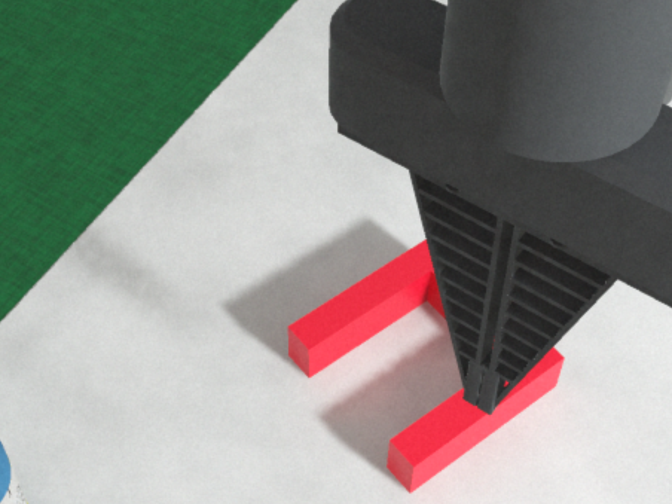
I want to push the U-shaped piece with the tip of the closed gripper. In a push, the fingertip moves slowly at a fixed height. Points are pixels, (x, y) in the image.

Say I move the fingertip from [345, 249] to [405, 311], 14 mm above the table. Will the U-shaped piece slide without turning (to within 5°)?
Yes
